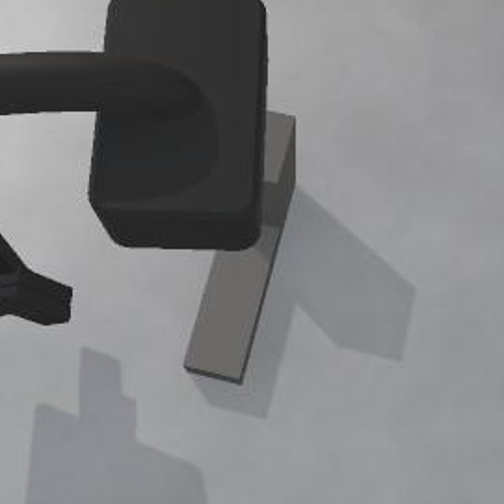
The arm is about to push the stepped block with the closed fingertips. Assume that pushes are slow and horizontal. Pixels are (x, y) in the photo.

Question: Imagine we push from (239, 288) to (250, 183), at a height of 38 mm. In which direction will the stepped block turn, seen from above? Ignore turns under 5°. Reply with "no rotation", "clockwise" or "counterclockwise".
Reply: no rotation

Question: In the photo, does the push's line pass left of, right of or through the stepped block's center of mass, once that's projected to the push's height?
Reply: Through it

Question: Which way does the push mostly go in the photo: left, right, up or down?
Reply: up
